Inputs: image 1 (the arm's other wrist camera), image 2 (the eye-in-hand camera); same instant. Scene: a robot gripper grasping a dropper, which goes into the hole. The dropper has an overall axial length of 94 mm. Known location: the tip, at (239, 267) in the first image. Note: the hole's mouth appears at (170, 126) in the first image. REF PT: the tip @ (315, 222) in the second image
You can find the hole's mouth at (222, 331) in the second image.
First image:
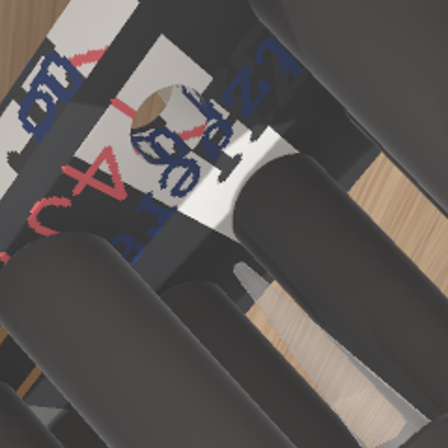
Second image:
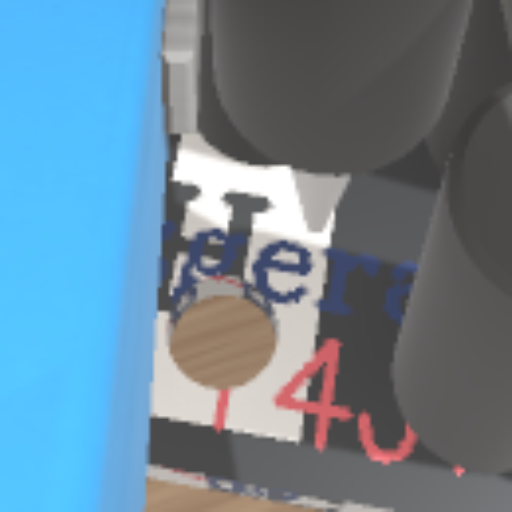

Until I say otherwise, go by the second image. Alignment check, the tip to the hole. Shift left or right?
left
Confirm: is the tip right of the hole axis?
yes
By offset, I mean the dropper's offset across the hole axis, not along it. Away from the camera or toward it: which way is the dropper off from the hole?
away
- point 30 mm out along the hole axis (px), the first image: (319, 285)
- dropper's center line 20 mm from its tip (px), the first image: (331, 366)
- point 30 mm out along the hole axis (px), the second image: (215, 240)
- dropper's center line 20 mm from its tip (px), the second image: (323, 147)
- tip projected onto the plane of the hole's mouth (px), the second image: (311, 268)
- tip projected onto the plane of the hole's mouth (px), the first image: (172, 195)
